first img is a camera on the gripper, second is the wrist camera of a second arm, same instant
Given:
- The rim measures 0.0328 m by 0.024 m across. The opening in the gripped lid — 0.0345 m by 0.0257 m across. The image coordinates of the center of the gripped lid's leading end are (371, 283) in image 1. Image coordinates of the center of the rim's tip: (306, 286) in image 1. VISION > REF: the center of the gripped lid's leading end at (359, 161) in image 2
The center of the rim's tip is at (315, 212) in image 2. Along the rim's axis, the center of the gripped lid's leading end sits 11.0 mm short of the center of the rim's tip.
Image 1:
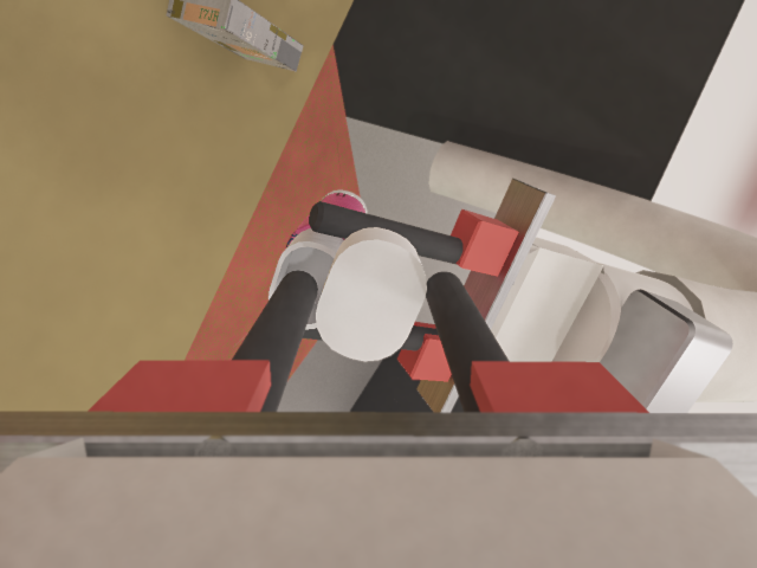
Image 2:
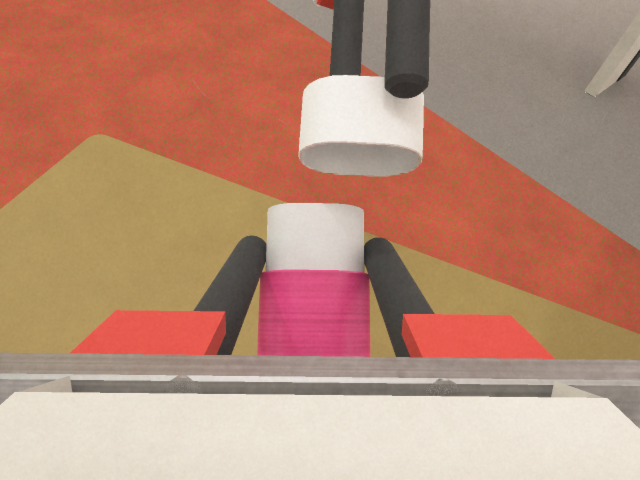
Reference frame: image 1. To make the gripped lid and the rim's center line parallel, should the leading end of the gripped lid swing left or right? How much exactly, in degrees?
right, 2 deg
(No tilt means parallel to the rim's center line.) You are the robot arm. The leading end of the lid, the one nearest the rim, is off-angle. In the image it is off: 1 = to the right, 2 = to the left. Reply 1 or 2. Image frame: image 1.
2
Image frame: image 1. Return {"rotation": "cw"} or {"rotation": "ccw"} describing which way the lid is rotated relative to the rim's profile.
{"rotation": "cw"}
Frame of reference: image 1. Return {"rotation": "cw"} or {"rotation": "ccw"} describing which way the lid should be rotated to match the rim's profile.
{"rotation": "ccw"}
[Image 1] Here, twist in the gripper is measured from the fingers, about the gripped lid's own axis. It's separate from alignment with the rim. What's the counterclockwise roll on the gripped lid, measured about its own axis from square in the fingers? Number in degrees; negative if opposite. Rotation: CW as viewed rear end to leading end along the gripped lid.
-22
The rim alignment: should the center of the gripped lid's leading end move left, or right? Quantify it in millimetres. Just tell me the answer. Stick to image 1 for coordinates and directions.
left, 20.2 mm
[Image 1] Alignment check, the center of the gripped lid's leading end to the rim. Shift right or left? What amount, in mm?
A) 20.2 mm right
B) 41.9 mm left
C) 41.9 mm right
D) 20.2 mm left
D
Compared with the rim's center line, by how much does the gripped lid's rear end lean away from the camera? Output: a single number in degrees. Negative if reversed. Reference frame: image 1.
-3
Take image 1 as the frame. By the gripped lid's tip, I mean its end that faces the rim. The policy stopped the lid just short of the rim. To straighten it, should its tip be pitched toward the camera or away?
Its tip should be pitched toward the camera.
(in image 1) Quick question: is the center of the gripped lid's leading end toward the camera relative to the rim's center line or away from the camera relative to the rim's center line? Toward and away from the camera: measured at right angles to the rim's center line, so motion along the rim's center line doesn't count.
toward
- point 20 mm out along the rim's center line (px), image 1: (295, 307)
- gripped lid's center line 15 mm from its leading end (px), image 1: (370, 297)
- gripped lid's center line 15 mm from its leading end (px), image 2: (361, 114)
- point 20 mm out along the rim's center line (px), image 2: (316, 157)
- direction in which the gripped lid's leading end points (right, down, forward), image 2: [-0.06, 0.98, -0.16]
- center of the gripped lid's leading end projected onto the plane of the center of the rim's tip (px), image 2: (359, 196)
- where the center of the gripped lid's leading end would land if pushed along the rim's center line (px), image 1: (372, 273)
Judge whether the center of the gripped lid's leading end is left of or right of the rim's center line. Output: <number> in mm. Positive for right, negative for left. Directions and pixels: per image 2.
13.9
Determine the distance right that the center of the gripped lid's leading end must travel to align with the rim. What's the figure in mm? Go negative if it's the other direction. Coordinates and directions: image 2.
-13.9
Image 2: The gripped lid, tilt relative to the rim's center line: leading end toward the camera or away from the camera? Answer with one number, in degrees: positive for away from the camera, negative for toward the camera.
1
